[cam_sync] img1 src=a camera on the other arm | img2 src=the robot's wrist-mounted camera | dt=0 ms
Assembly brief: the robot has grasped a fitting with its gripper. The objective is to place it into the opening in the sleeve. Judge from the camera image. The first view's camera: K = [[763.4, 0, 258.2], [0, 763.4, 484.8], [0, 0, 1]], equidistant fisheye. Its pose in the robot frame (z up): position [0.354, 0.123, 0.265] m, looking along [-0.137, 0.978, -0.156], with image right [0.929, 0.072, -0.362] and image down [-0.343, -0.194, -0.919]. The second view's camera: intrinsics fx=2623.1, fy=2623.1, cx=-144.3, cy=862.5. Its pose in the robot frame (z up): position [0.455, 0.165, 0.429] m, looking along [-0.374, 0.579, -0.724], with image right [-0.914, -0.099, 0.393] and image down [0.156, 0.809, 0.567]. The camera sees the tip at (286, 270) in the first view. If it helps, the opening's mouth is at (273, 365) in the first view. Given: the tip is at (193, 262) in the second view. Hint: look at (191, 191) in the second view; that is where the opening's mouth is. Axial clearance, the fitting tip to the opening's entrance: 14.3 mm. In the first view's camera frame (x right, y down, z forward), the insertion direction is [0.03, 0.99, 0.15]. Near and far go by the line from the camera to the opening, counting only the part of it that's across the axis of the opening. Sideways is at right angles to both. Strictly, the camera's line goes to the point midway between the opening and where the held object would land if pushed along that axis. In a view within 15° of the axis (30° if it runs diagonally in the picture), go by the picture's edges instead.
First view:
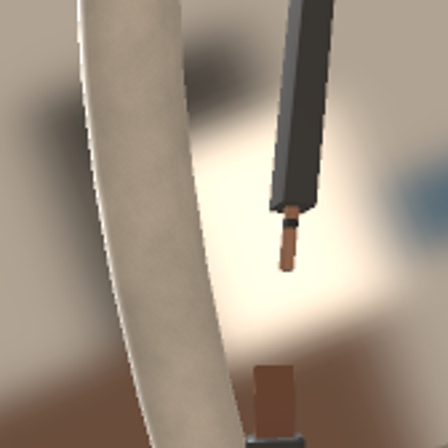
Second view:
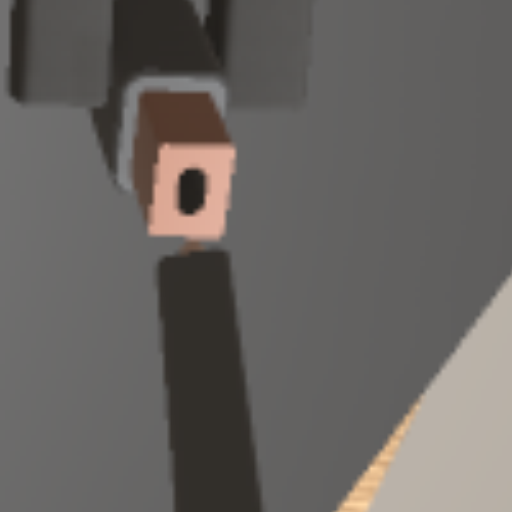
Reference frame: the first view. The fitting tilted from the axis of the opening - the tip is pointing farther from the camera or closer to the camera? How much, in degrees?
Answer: 1 deg farther

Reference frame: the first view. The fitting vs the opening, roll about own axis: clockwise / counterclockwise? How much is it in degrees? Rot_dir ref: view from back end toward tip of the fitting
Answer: Can't tell exactly from this view: probably between 8 deg counterclockwise and 37 deg counterclockwise. A closer look or another angle would help.

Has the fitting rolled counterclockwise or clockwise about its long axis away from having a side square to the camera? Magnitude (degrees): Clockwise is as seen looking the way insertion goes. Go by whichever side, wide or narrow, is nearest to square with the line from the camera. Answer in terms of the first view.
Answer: Hard to tell from this view: somewhere between 27 deg clockwise and 26 deg counterclockwise. A closer look or another angle would help.

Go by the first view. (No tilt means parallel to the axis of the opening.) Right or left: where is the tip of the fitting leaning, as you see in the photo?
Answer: left

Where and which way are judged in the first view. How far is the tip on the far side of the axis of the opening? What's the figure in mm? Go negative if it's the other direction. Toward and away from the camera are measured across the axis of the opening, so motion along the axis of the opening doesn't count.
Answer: -0.8

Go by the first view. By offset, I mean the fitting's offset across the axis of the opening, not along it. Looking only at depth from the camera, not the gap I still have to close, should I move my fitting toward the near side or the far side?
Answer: Toward the far side.

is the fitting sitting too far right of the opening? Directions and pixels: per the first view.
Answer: yes
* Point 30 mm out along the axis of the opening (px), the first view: (268, 171)
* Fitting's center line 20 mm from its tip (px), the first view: (297, 143)
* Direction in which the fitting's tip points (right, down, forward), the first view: [-0.09, 0.98, 0.17]
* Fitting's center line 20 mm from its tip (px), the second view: (206, 387)
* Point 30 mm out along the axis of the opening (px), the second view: (261, 375)
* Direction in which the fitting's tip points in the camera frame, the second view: [0.06, -0.60, 0.80]
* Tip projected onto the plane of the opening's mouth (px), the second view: (164, 180)
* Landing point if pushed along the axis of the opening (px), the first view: (288, 365)

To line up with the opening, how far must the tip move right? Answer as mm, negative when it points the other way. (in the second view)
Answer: 1.7

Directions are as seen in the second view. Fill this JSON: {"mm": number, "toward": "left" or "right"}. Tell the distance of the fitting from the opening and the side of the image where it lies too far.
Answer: {"mm": 1.7, "toward": "left"}
